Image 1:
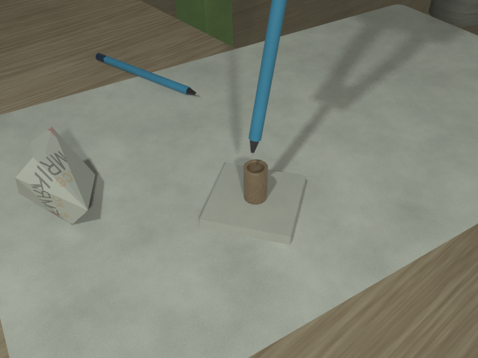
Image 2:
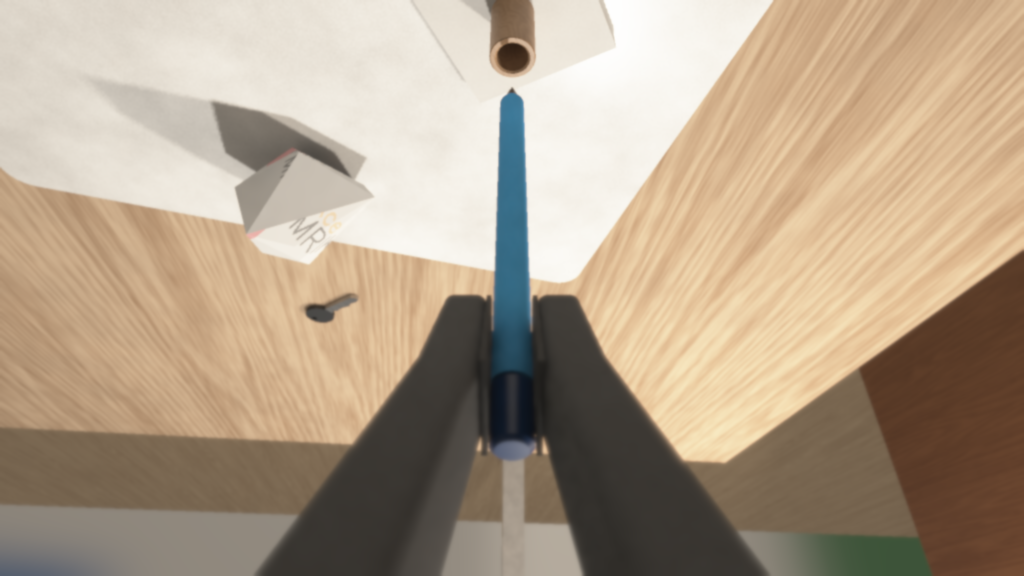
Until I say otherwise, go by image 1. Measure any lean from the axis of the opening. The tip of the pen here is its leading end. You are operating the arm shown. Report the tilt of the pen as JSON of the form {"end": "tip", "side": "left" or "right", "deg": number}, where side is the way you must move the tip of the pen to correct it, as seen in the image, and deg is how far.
{"end": "tip", "side": "right", "deg": 9}
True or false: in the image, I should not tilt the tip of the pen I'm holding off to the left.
True
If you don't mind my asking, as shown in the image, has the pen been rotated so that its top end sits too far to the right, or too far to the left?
Its top end sits 9° too far to the right.
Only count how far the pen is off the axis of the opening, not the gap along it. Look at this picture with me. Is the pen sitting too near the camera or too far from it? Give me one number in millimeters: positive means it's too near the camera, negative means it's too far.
+3.1 mm
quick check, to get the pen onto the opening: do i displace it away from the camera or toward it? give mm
away from the camera, 3.1 mm
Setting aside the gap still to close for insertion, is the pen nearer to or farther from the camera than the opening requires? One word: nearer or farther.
nearer
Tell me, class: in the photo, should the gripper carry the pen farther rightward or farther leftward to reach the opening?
It should carry it farther rightward.
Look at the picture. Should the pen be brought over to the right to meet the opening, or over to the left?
right
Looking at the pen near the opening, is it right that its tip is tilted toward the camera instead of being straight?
Yes
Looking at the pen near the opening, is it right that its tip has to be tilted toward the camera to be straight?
No
